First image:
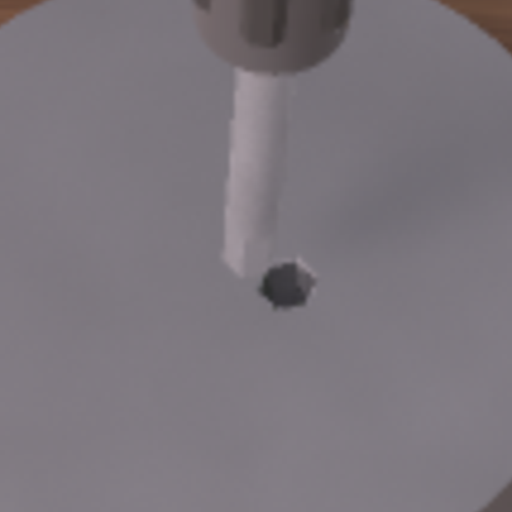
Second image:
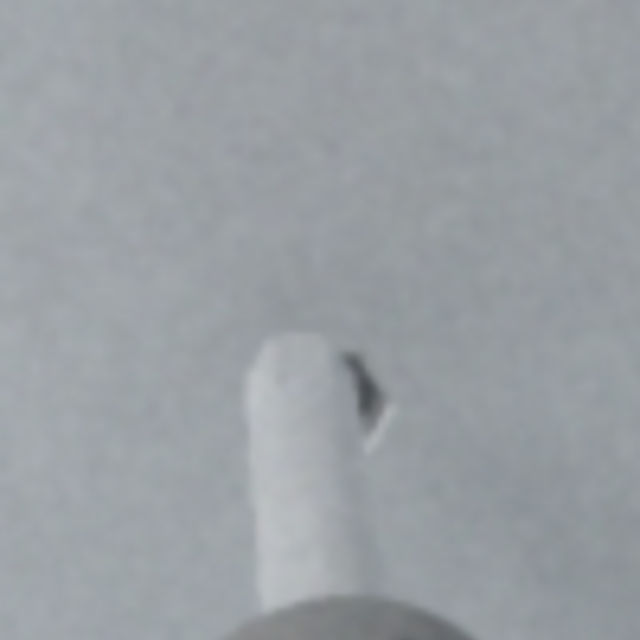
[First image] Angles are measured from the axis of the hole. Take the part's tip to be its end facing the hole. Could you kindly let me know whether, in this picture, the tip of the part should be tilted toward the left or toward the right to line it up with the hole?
The tip should be tilted toward the right.

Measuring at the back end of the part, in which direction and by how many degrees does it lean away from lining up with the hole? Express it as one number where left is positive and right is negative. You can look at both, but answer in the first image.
-8°

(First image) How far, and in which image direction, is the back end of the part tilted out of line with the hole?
8° to the right

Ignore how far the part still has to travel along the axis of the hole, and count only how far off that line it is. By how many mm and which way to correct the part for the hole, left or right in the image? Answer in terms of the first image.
4.4 mm right
